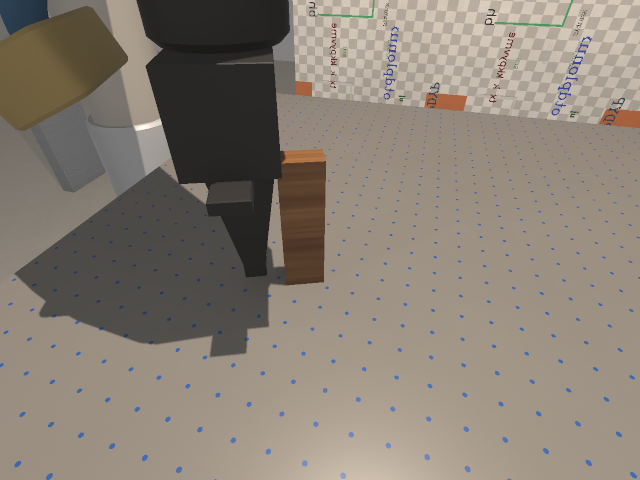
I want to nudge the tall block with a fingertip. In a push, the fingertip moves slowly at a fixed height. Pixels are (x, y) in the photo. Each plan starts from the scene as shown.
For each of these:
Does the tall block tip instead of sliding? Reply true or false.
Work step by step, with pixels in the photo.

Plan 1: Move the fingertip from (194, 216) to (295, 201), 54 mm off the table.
Center of mass: (302, 224)
The push is 54 mm up, and the edge of the base is 12 mm past the center of mass.
Tipping takes table friction over about 0.2, and most tables have more.
Answer: true

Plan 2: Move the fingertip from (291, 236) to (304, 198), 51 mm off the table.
Center of mass: (302, 224)
The push is 51 mm up, and the edge of the base is 7 mm past the center of mass.
Tipping takes table friction over about 0.1, and most tables have more.
Answer: true
